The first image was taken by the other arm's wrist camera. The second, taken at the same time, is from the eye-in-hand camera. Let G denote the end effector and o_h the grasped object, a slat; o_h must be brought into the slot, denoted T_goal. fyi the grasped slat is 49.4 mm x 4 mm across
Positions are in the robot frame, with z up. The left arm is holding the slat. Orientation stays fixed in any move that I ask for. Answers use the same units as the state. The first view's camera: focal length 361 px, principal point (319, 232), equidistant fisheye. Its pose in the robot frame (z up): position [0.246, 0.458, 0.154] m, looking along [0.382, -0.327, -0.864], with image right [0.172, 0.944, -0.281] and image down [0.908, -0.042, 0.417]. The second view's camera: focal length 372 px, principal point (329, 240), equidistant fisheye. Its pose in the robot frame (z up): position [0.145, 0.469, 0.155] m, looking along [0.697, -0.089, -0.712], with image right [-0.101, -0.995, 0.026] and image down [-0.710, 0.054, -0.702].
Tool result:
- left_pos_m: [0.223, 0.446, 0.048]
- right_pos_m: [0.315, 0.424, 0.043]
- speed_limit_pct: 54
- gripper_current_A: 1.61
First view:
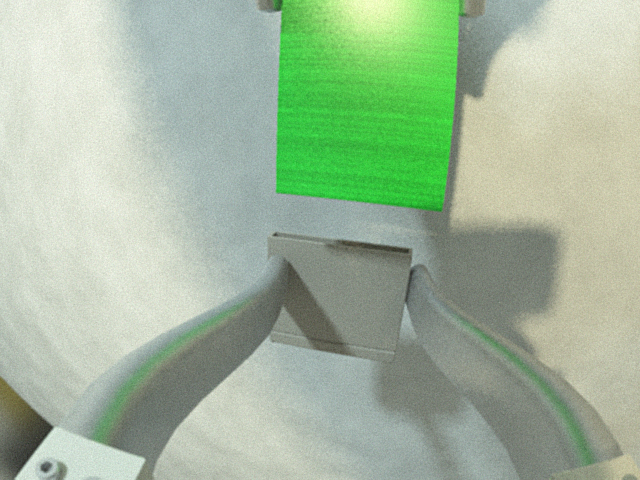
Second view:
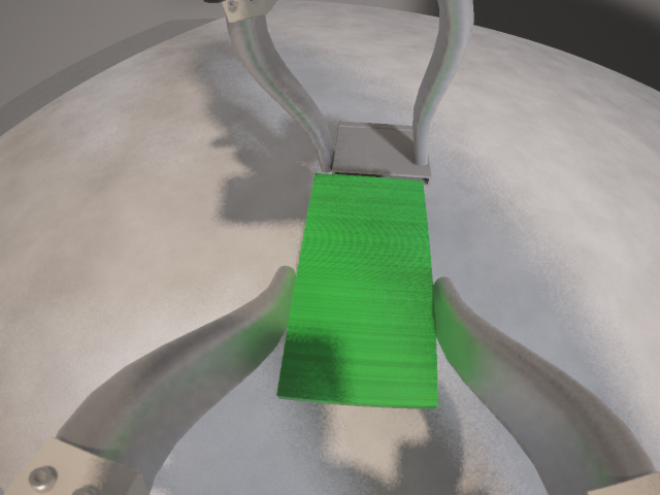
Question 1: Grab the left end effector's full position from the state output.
[0.223, 0.446, 0.048]

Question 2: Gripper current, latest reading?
1.61 A

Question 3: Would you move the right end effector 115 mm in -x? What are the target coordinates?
[0.200, 0.424, 0.043]

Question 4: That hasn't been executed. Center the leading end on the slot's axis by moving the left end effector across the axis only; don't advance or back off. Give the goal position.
[0.223, 0.438, 0.031]
